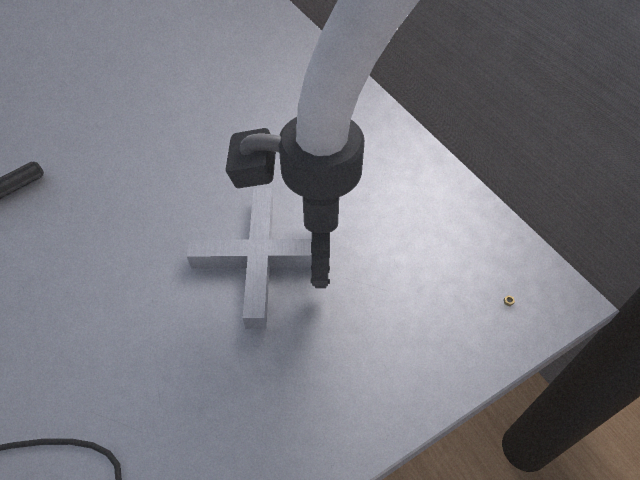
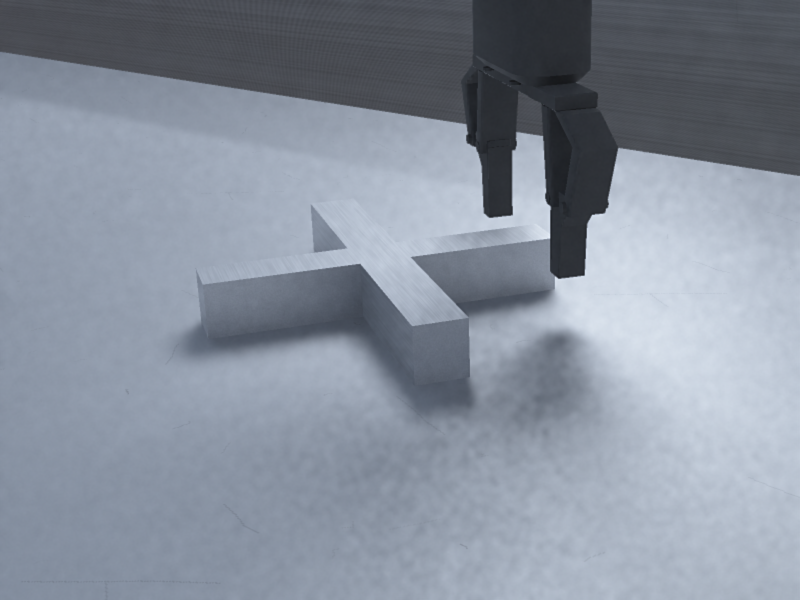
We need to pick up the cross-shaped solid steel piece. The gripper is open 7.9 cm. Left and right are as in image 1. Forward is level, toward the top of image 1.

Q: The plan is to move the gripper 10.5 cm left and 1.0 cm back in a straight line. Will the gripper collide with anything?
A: Yes
